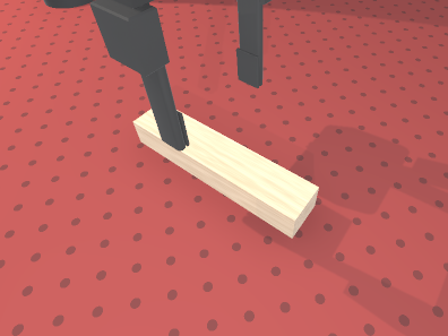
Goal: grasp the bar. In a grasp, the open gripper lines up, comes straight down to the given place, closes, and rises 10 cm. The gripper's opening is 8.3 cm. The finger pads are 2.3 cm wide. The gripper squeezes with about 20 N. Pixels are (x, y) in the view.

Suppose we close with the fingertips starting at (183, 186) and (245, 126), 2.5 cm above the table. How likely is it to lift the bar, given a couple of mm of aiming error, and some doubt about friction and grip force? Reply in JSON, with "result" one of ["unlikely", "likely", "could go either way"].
{"result": "likely"}
